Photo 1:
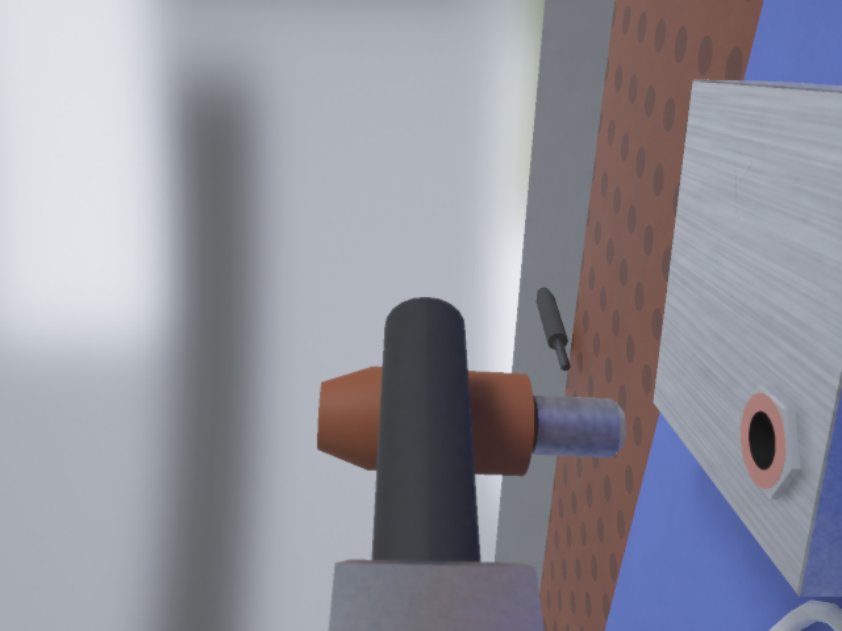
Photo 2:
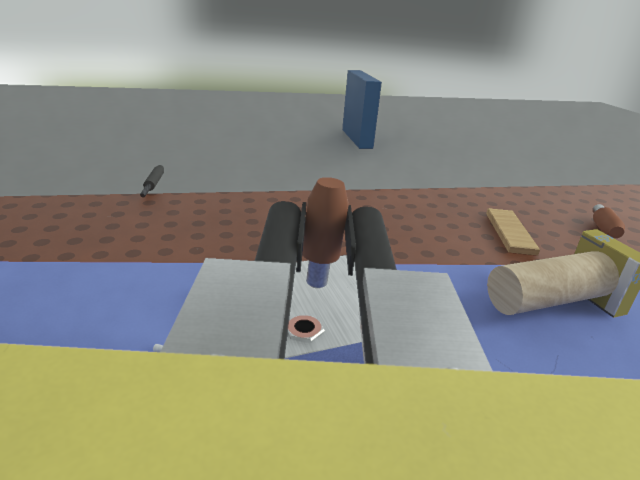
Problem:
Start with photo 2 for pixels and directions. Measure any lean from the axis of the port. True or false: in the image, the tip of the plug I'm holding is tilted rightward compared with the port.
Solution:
False

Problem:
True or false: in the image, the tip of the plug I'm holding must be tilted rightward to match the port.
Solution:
True

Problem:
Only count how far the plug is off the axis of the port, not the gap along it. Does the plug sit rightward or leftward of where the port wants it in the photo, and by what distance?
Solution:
Rightward, 3.6 mm

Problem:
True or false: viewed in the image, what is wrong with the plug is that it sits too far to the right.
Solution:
True

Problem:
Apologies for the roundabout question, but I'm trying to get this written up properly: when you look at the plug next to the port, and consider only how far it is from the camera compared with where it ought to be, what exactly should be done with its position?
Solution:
Move it farther from the camera

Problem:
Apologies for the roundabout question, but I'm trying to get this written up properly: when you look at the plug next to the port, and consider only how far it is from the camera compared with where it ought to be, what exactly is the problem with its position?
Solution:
It's too close to the camera

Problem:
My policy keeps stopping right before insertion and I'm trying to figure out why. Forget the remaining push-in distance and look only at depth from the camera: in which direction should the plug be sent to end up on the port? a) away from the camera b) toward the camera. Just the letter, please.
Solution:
a
